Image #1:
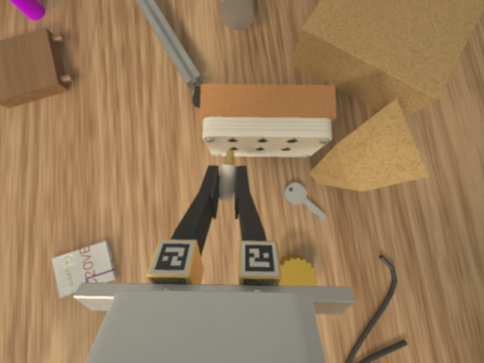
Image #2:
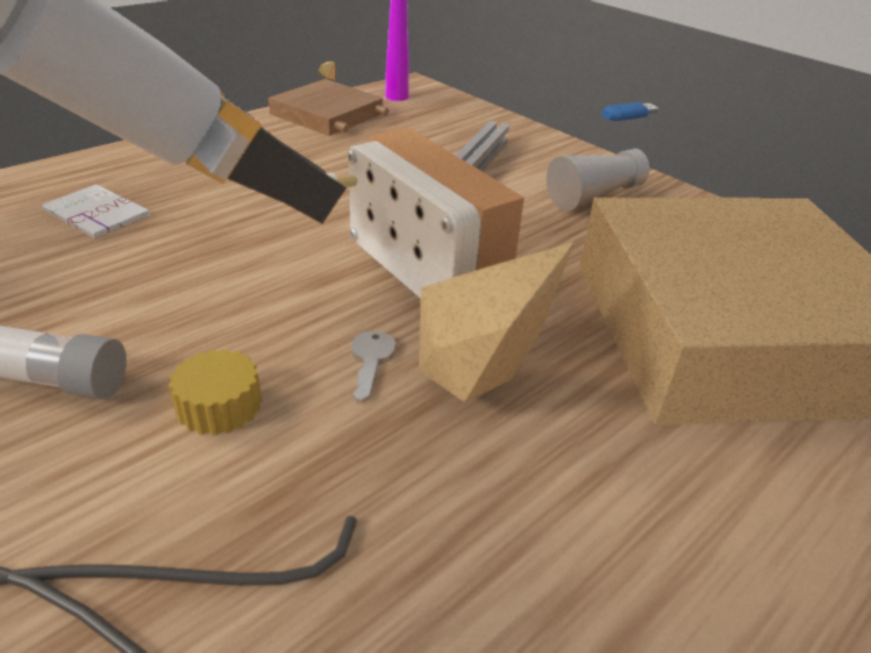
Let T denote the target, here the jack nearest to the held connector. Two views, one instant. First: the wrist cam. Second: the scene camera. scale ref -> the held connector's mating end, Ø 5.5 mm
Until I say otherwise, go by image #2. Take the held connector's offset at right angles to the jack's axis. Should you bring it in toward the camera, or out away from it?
In toward the camera
